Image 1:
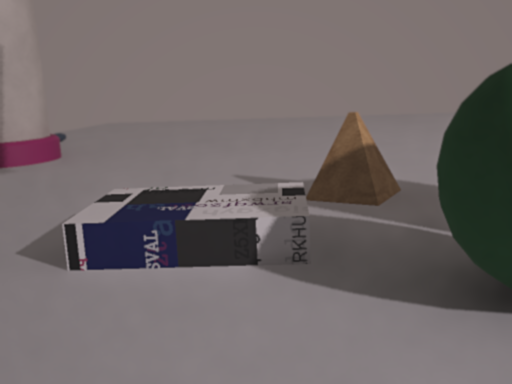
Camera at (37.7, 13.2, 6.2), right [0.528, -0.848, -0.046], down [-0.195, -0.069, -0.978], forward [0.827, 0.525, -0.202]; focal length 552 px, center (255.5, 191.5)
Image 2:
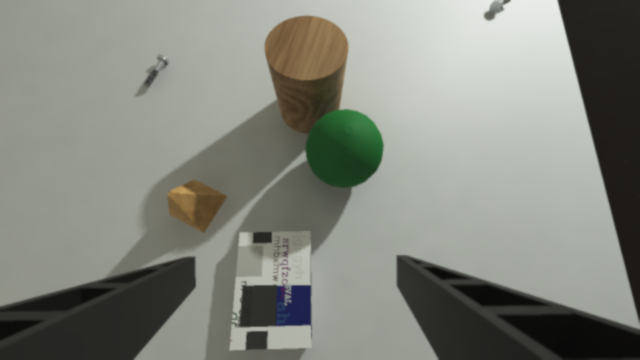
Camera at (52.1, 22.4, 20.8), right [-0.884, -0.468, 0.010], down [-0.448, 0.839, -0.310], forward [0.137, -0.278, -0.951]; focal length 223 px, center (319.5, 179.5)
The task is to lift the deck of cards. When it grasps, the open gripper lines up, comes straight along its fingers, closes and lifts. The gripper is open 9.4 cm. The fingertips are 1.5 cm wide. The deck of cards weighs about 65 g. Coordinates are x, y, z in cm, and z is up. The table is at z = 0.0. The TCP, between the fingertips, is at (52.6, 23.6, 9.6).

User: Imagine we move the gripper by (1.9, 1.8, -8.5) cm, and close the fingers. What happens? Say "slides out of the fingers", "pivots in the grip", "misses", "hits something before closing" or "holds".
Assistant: holds

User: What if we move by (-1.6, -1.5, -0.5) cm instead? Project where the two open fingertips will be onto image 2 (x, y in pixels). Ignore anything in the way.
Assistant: (245, 258) and (433, 257)

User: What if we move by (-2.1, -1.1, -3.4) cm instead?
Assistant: (263, 266) and (415, 265)
